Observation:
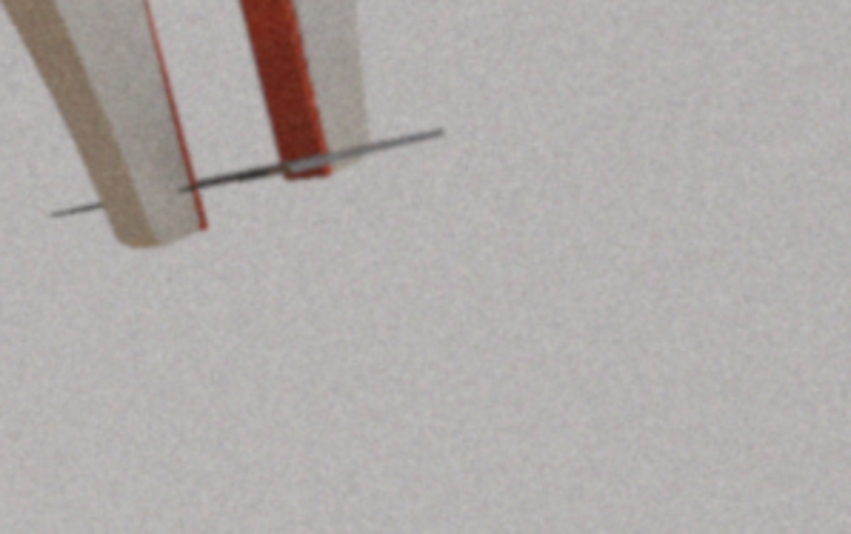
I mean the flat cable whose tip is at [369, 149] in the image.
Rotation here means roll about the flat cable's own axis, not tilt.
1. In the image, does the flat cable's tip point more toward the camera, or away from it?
toward

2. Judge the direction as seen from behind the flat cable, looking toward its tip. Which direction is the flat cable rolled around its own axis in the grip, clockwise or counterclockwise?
counterclockwise

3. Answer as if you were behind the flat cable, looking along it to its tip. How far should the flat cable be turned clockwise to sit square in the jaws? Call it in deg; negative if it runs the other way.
+7.9

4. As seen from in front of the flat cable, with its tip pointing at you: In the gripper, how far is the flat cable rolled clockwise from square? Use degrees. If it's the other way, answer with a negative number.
+7.9
